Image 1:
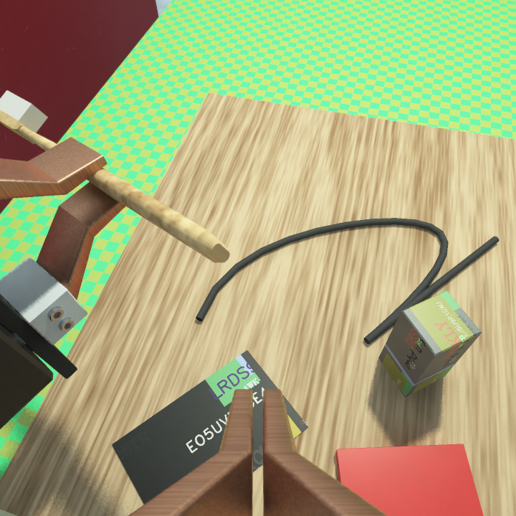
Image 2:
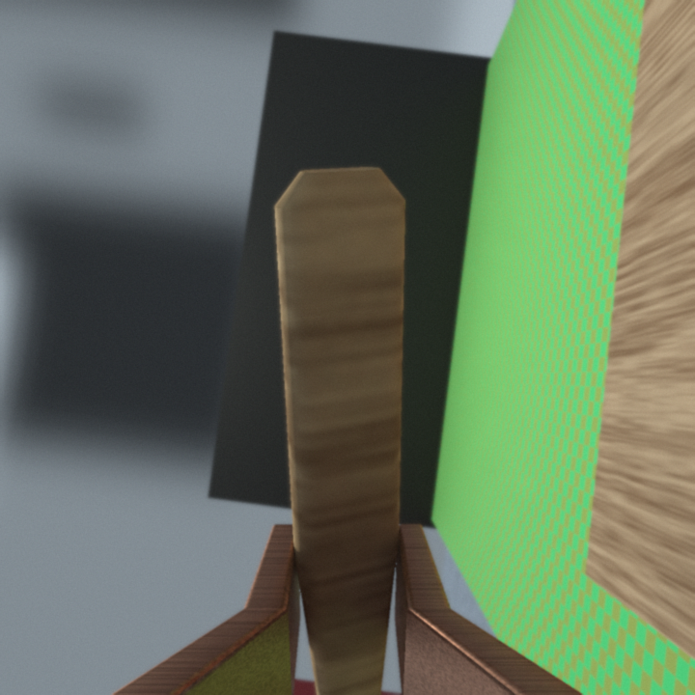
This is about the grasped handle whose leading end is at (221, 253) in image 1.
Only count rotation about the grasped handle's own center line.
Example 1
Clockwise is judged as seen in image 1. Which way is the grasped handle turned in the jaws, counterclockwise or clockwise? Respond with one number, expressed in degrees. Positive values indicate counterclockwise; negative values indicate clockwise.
+19

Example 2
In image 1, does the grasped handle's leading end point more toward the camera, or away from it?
toward

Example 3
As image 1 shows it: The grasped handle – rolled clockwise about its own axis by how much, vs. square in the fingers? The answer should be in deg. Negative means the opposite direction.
-19

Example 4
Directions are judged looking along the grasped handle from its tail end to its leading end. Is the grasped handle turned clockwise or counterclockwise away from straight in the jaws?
clockwise

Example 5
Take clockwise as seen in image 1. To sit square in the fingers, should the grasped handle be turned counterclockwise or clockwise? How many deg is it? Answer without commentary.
clockwise, 19 degrees
